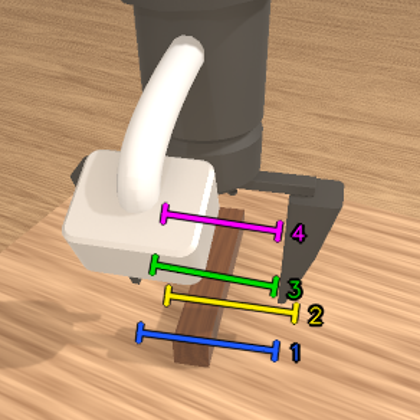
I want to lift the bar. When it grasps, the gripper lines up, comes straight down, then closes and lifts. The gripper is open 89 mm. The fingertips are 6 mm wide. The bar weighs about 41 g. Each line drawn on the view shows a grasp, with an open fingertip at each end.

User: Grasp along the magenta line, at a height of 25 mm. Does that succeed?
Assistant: No
